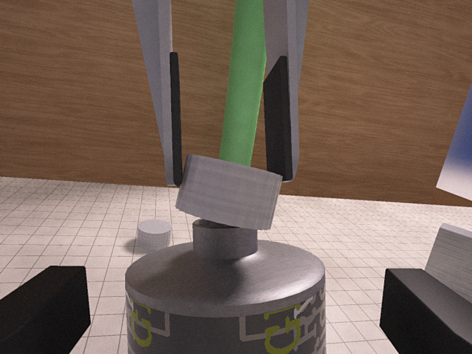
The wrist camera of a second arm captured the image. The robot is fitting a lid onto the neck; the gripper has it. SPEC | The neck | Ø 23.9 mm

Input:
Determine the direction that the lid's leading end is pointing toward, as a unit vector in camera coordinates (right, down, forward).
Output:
[-0.23, 0.97, 0.00]

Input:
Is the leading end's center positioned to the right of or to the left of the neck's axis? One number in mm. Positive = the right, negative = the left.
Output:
-0.5

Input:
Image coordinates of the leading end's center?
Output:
[223, 216]

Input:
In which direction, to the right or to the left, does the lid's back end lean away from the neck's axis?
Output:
Right

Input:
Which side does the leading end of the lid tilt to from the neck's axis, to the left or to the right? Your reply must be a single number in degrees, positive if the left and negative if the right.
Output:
15

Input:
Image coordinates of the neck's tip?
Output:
[224, 220]

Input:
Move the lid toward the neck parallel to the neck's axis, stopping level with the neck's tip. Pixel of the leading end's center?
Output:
[223, 229]

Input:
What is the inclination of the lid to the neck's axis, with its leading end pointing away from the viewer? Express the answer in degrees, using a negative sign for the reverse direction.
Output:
-2

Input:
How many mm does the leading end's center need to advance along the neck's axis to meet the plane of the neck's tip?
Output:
4.1 mm

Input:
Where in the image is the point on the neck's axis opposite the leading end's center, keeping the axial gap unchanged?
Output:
[224, 209]

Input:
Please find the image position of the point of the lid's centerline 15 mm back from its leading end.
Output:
[233, 170]

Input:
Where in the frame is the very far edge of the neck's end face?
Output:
[224, 215]

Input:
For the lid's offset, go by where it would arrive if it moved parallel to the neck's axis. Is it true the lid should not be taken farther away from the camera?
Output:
No

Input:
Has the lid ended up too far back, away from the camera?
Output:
No
